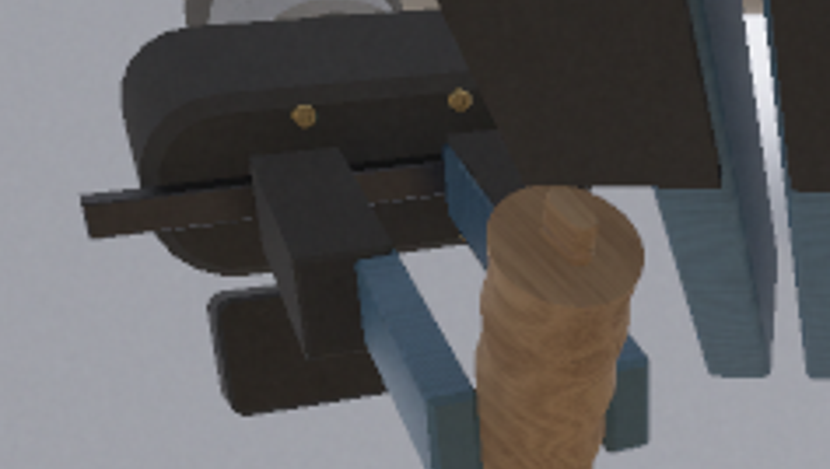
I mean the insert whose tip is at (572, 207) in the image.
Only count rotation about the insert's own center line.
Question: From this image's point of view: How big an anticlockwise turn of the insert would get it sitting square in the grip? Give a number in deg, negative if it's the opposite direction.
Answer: -22
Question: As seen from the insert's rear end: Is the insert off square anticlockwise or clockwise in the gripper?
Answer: clockwise
